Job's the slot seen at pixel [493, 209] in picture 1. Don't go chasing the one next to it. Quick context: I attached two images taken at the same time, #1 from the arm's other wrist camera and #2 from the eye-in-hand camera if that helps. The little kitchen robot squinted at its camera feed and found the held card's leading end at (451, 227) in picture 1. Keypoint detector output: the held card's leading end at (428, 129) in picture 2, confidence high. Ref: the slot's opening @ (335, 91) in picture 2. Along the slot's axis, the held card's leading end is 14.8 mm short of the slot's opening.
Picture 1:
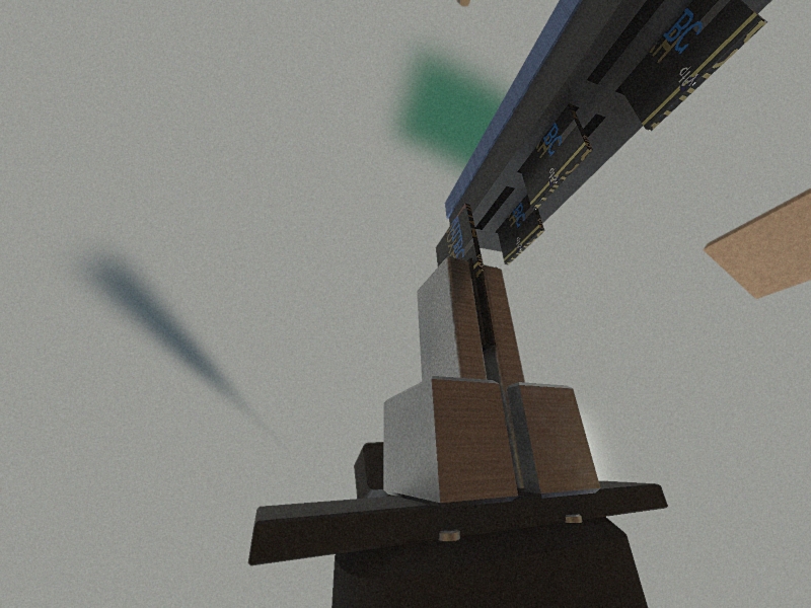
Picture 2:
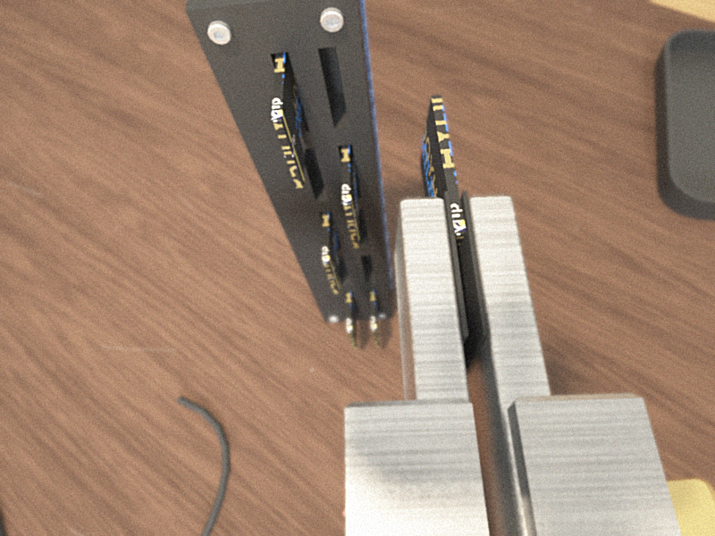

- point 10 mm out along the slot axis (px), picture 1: (497, 227)
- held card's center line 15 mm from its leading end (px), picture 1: (455, 254)
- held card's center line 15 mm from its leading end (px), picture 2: (438, 186)
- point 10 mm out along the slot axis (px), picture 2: (335, 122)
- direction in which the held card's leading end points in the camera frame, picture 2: [-0.09, -0.94, 0.34]
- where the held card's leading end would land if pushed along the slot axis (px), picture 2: (423, 82)
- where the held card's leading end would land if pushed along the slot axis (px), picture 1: (448, 199)

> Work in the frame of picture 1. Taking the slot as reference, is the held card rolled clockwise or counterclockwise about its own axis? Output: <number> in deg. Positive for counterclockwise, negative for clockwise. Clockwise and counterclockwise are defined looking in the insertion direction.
-5

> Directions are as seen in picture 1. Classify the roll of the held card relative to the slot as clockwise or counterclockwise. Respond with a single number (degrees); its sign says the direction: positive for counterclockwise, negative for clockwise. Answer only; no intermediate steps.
-5

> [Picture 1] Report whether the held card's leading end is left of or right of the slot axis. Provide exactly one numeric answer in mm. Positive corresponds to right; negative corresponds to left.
-17.7

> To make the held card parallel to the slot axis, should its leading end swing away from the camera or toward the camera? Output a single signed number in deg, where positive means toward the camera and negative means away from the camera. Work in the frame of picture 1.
7

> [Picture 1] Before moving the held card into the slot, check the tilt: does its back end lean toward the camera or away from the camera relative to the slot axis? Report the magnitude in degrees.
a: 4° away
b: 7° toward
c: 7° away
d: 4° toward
b

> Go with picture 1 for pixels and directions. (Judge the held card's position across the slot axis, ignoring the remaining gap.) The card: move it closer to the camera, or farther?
Farther

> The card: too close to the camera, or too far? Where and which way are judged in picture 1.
Too close

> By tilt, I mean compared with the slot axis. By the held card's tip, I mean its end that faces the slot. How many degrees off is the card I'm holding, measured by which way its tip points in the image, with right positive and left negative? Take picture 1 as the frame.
-2°

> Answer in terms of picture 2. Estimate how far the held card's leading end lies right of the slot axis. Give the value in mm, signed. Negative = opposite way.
21.7

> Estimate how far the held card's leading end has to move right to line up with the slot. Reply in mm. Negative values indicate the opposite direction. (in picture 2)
-21.7
